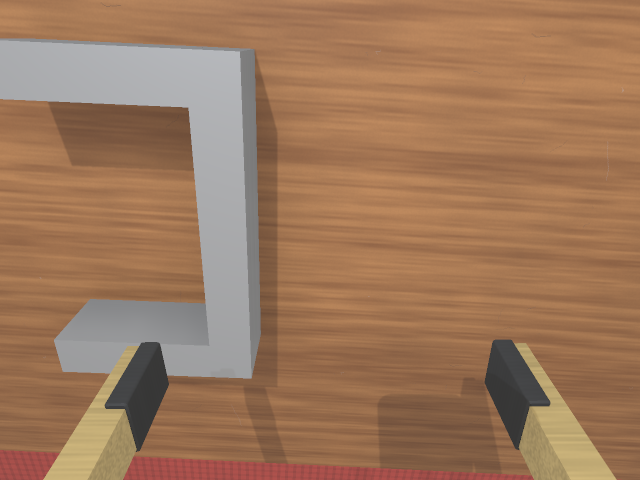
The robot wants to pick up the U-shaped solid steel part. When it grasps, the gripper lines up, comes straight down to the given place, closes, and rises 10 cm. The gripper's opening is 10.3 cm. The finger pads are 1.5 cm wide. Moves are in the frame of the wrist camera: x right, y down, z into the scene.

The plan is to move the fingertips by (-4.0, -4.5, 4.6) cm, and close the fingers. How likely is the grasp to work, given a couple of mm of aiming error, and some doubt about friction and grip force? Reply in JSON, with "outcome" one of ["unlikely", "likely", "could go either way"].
{"outcome": "could go either way"}

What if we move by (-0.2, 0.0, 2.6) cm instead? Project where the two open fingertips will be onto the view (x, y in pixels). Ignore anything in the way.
(185, 344) and (456, 342)

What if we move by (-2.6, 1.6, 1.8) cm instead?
(110, 392) and (394, 390)
